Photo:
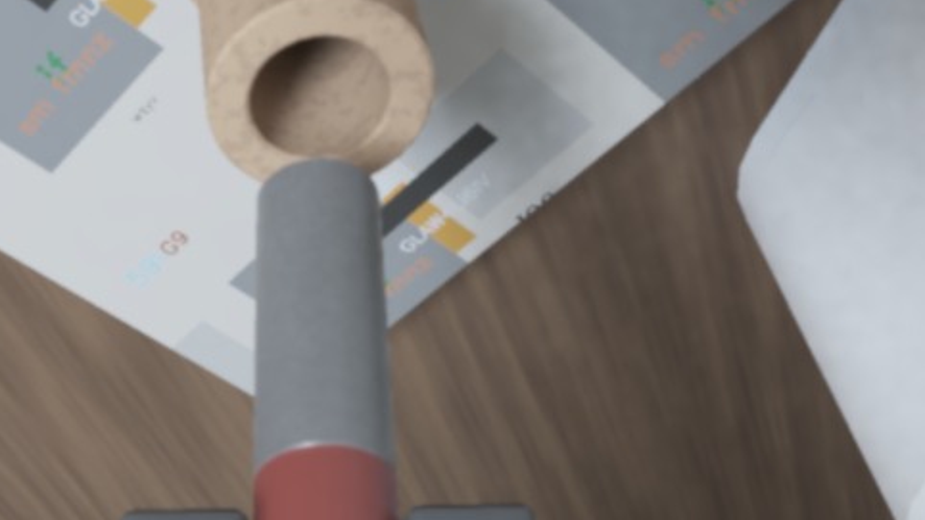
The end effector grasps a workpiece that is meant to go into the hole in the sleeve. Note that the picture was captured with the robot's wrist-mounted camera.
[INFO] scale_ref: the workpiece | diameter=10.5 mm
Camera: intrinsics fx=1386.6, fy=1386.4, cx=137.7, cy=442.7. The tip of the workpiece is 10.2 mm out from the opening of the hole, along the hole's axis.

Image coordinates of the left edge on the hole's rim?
[250, 115]

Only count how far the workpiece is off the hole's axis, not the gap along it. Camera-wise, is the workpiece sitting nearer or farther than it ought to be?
farther

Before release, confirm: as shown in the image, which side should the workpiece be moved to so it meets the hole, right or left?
Right

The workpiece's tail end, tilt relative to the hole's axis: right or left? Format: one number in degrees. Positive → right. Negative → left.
-5

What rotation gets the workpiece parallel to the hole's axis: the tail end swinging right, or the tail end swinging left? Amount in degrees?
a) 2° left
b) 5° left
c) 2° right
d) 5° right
d

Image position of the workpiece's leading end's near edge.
[309, 156]

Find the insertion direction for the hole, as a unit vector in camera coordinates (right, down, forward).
[-0.01, -0.73, 0.68]

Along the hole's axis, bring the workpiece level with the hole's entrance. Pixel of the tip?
[306, 130]

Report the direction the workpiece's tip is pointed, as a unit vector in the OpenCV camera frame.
[0.06, -0.82, 0.57]

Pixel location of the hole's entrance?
[319, 101]

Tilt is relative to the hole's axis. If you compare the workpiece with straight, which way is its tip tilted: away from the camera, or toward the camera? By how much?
Toward the camera, 7 degrees

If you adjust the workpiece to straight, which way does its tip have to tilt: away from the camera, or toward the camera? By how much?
Away from the camera, 7 degrees

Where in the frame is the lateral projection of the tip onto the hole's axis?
[332, 169]

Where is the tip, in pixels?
[317, 199]

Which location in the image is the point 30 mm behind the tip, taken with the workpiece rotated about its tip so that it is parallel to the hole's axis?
[358, 460]
